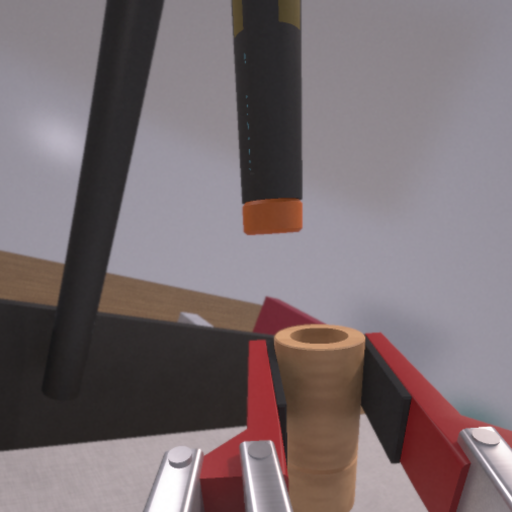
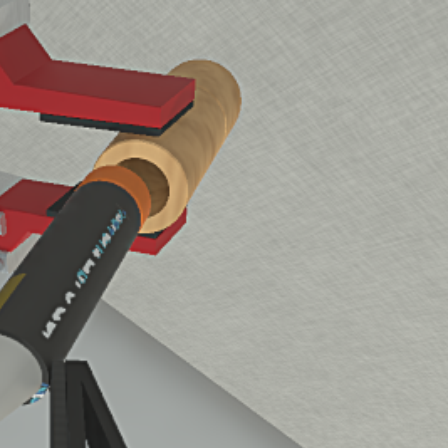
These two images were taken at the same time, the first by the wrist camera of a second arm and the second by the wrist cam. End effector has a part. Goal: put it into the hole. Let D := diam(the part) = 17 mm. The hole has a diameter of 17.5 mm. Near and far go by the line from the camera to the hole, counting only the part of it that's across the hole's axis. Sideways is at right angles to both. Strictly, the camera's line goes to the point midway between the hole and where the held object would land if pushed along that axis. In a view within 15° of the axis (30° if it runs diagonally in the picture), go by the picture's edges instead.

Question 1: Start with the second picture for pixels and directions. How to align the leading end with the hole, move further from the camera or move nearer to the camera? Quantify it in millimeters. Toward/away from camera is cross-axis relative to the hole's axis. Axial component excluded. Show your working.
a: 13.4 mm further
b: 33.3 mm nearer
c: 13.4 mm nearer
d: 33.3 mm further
The second picture: leading end at [115, 198], hole at [137, 189]
The first picture: leading end at [272, 233], hole at [318, 335]
Let g be the gap along the axis, d the offset away from the second picture's camera, and s the offset to the right in the second picture
s ≈ -3.0 mm
In the second picture it looks 4.4 mm out along the axis: 0.53 g + 0.85 d + 0.01 s = 4.4
In the first picture it looks 29.2 mm out along the axis: 0.96 g - 0.1 d + 0.26 s = 29.2
Solving: g = 29.8 mm, d = -13.4 mm
Answer: a
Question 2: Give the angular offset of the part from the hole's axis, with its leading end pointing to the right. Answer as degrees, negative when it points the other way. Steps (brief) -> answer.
Leading end at [115, 198]
50 mm back along its center line: [31, 325]
If it were straight, that would be at [23, 324]
The difference has a component of 7.0 px to the right
At about 5.39 px/mm, that's 7.0 / 5.39 = 1.3 mm
Its back end leans asin(1.3 / 50) = 1° that way, so its leading end points to the left
Answer: -1
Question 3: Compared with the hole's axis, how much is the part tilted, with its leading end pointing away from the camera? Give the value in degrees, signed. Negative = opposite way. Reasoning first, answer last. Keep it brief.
If it were straight, the part would be seen about 33° from end-on
It's seen about 32° from end-on
Its back end leans 33 - 32 = 1° nearer to the camera, so its leading end points further from the camera
Answer: 1
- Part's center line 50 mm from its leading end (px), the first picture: [266, 18]
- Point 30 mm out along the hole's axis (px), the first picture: [320, 230]
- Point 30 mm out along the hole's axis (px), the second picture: [97, 245]
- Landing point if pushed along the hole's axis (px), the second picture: [155, 143]
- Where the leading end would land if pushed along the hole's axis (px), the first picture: [275, 333]
